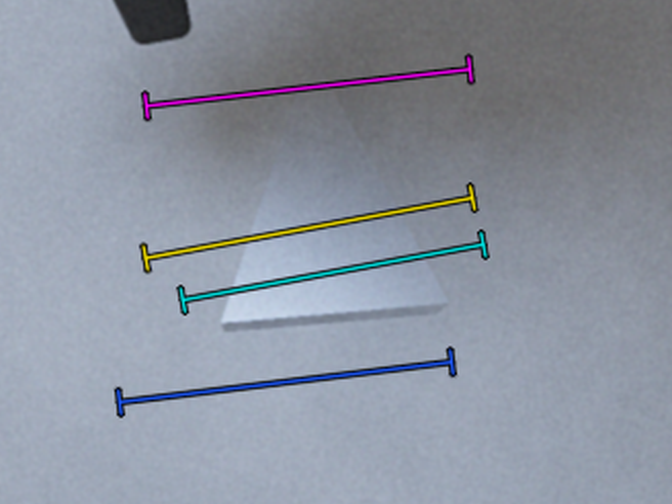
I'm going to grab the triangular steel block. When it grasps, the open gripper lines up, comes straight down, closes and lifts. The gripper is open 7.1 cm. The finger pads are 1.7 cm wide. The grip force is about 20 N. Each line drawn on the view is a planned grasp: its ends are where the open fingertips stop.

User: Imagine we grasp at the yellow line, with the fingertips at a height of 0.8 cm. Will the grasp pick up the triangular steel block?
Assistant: Yes
